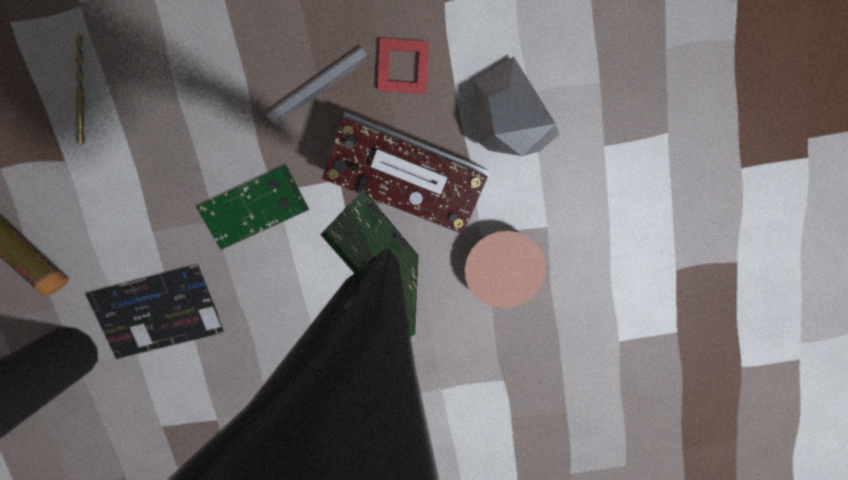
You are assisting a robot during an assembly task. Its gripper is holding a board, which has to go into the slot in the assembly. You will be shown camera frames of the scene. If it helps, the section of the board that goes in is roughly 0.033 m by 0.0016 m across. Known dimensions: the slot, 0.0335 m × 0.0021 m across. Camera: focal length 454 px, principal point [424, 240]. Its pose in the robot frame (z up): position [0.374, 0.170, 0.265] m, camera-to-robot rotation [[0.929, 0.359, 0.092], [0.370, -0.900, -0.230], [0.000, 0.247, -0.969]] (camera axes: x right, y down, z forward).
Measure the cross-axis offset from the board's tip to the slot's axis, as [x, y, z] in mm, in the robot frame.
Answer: [0.4, 12.3, 0.0]

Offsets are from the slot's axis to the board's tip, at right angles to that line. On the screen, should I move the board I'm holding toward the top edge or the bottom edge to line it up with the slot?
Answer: top

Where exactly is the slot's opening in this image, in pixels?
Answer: [409, 172]

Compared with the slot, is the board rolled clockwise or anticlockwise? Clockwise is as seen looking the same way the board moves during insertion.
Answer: clockwise

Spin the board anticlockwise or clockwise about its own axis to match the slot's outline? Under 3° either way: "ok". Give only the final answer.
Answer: anticlockwise

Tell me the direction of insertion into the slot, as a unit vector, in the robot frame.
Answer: [0.00, 0.00, -1.00]

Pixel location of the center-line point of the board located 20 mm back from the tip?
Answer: [385, 236]

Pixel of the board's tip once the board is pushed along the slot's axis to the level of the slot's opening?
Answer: [400, 192]

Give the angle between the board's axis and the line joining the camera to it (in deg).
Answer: 13°

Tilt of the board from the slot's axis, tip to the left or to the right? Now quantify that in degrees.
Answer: 0°

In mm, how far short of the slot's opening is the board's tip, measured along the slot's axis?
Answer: Can't tell exactly from nearly end-on: about 60 to 87 mm. A side view would help.

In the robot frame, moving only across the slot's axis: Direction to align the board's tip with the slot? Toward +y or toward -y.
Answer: +y

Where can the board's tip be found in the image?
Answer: [390, 223]

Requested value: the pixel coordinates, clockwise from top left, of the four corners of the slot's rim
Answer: [381, 159], [438, 181], [436, 185], [380, 162]

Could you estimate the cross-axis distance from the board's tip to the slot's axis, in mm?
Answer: 12.3 mm
